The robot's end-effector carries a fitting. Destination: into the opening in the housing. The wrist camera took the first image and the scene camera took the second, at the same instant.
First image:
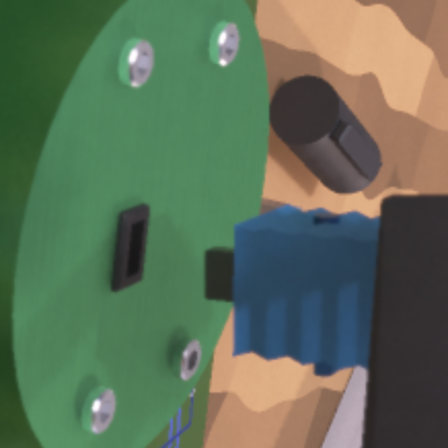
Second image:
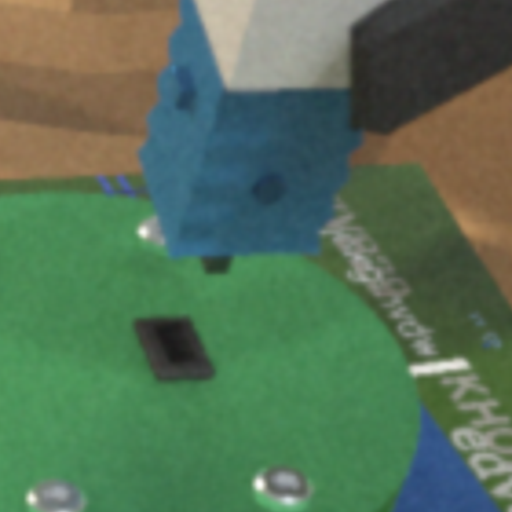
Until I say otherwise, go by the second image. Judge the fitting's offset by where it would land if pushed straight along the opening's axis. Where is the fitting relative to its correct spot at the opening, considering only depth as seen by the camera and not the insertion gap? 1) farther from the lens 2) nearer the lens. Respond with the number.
1
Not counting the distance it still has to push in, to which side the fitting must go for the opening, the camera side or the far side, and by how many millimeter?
To the camera side, 0.7 mm.
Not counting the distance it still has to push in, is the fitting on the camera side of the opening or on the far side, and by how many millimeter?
On the far side, 0.7 mm.
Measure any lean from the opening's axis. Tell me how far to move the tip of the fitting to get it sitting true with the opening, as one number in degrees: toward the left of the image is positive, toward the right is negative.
-2.9°
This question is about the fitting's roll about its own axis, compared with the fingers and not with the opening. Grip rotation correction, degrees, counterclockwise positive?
+25.5°
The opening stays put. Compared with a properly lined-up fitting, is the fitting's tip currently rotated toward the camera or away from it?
The tip is rotated 6.9° away from the camera.
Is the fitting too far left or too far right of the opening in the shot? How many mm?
Right, 1.1 mm
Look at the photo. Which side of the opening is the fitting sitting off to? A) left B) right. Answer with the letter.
B
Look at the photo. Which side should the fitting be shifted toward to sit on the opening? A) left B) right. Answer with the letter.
A
